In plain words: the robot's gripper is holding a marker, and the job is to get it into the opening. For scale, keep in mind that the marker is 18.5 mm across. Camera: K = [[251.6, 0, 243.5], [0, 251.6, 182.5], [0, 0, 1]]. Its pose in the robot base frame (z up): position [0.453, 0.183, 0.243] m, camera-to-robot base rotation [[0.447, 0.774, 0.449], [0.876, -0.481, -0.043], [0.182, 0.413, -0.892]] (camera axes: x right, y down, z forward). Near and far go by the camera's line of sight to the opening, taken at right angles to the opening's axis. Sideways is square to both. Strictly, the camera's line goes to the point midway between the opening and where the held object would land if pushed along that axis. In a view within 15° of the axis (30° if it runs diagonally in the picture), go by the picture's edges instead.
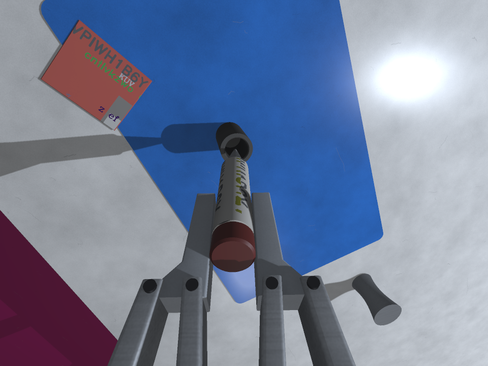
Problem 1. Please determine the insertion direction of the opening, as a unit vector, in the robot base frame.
[0.00, 0.00, -1.00]
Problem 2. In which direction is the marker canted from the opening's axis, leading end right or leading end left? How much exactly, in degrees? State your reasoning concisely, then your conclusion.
Leading end at [235, 149]
50 mm back along its center line: [234, 177]
If it were straight, that would be at [246, 172]
The difference has a component of 13.0 px left
At about 1.55 px/mm, that's 13.0 / 1.55 = 8.4 mm
Its rear end leans asin(8.4 / 50) = 10° that way, so its leading end points right
=> Right, 10°
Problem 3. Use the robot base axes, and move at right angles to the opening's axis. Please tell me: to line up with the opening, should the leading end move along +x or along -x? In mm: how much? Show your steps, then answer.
Move right ≈ 1.3 mm, along [0.02, 1.00, 0.00]
Move farther from the camera ≈ 0.5 mm, along [1.00, -0.02, 0.00]
x: 1.3 × 0.02 + 0.5 × 1.0 = 0.5 mm
=> +x, 0.5 mm
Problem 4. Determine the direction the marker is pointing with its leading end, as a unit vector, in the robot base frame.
[0.02, 0.17, -0.99]
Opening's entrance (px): [236, 149]
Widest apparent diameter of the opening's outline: 24 px
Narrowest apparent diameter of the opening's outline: 22 px
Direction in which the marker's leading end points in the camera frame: [-0.02, -0.47, 0.88]
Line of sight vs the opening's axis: 19°
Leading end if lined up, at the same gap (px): [236, 149]
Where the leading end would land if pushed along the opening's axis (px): [235, 149]
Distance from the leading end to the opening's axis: 1.4 mm
